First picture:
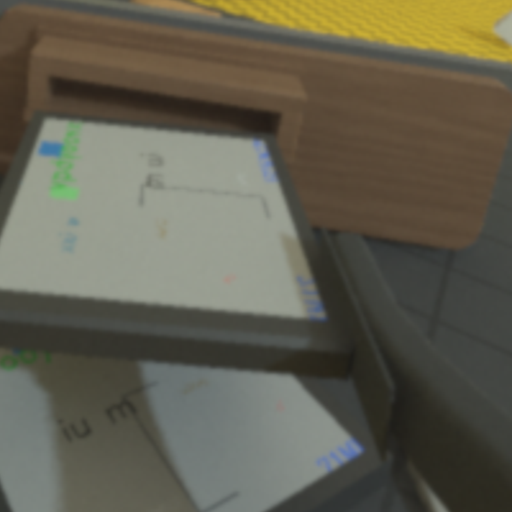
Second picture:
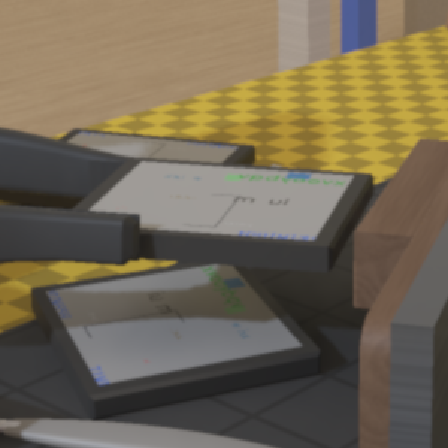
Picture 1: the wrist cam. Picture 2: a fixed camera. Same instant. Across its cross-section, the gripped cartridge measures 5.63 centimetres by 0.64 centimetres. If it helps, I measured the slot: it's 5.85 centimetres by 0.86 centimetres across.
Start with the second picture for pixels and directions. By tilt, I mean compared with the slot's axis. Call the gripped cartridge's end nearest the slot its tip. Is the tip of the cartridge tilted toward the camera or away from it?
away

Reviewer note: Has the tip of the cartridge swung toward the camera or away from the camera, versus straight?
The tip has swung 4° away from the camera.

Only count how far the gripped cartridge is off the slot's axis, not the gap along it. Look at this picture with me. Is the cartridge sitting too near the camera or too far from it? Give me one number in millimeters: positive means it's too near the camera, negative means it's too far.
-2.0 mm

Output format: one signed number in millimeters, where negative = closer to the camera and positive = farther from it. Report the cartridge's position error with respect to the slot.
2.0

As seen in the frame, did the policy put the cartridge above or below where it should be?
Below
